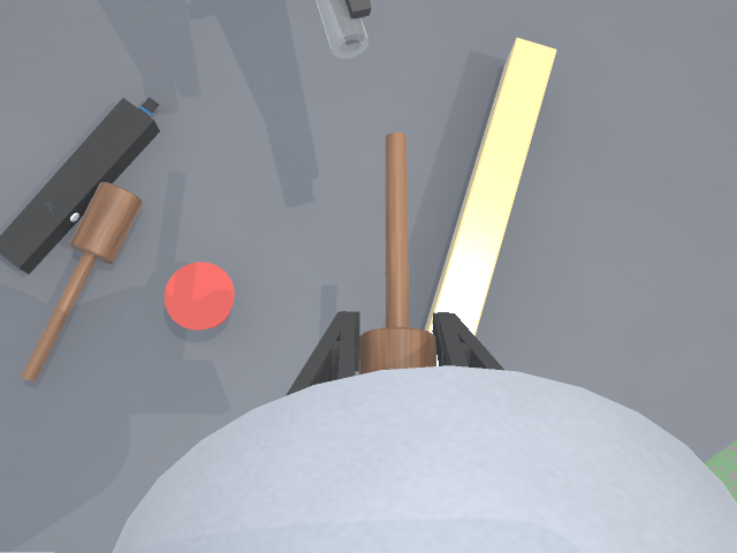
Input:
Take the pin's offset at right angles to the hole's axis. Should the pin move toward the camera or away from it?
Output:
away
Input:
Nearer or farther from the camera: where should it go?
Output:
farther
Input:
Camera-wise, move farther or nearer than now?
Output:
Farther
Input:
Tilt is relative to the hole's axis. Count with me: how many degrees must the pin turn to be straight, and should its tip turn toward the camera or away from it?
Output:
4 degrees, toward the camera.
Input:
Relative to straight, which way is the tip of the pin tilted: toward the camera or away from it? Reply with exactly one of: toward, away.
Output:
away
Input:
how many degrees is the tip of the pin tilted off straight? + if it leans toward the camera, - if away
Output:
-4°
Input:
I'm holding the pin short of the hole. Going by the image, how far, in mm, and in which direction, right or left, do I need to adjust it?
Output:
4 mm, left
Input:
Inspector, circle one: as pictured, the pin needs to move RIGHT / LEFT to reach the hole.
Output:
Left
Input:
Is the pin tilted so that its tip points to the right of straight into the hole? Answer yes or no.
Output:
yes
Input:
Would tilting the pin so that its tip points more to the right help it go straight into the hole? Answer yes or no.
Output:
no
